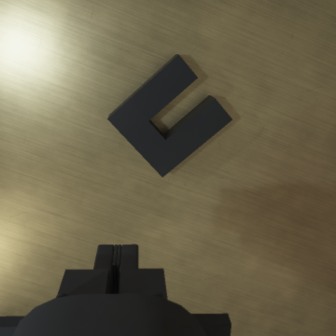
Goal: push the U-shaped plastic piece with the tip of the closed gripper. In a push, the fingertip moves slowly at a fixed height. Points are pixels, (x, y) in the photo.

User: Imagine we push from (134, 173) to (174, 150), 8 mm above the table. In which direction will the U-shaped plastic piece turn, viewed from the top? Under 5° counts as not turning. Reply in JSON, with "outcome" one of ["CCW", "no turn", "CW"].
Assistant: {"outcome": "CCW"}
